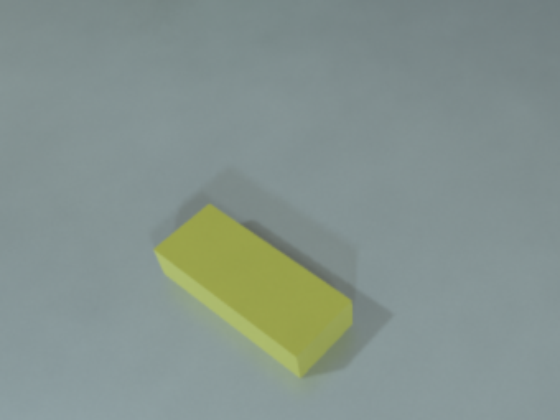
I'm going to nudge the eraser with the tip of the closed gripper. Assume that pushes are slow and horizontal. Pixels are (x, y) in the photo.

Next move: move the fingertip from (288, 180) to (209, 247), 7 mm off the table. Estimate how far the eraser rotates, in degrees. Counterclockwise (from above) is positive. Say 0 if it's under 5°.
22
